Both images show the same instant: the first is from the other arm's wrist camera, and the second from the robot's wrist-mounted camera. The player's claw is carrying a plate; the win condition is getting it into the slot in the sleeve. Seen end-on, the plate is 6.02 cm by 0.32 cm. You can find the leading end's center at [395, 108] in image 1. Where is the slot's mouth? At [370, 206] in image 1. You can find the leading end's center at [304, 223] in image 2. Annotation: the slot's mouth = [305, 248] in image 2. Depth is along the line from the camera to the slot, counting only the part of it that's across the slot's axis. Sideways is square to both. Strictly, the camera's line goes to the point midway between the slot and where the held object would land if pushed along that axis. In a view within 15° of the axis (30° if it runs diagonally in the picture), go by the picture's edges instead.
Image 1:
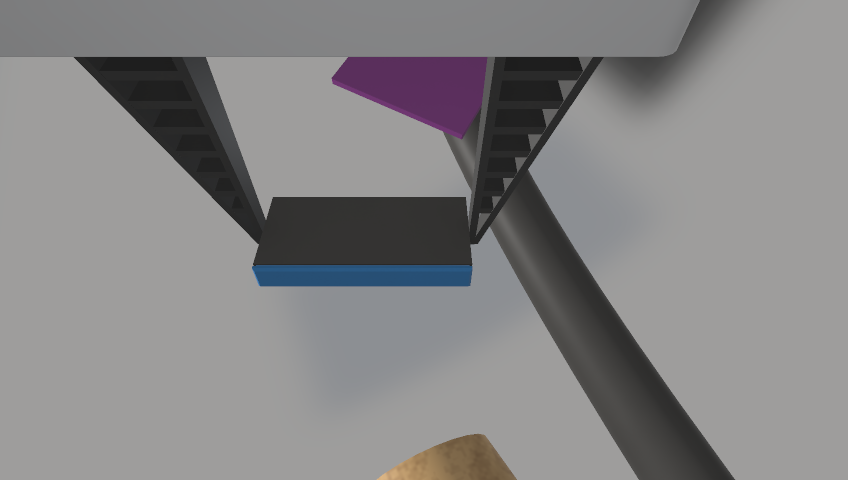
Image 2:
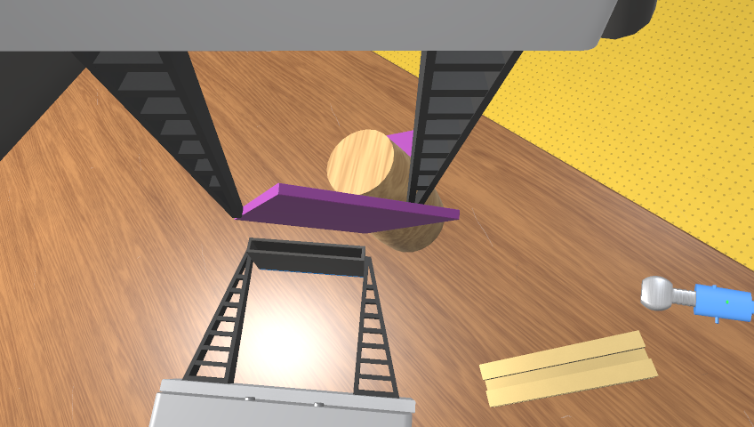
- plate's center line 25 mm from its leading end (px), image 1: [423, 67]
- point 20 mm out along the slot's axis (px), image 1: [373, 169]
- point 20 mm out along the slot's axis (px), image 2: [300, 234]
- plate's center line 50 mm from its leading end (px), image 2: [349, 211]
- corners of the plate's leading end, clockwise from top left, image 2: [235, 212], [365, 226], [365, 233], [234, 219]
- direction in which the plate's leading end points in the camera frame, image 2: [-0.45, 0.09, 0.89]
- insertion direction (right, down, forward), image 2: [0.00, 0.42, 0.91]
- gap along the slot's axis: 50.4 mm
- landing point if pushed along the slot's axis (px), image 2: [317, 261]
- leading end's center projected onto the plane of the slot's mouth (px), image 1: [390, 191]
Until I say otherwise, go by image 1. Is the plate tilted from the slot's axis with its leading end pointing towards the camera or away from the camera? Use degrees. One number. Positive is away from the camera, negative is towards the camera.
20
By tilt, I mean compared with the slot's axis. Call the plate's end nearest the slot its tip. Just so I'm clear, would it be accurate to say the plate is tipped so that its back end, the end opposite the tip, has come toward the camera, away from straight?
Yes
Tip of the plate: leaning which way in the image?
Left
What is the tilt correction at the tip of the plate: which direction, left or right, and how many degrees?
Right, 25°
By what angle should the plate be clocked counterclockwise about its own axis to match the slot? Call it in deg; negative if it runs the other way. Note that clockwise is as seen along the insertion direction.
-5
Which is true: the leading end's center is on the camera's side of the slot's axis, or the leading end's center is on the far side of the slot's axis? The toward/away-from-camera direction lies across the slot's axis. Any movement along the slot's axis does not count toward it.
camera's side
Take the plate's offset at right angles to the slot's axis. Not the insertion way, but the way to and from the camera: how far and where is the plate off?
7.6 mm too close to the camera
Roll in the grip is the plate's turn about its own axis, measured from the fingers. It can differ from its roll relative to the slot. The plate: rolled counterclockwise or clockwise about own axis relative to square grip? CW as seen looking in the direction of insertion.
clockwise
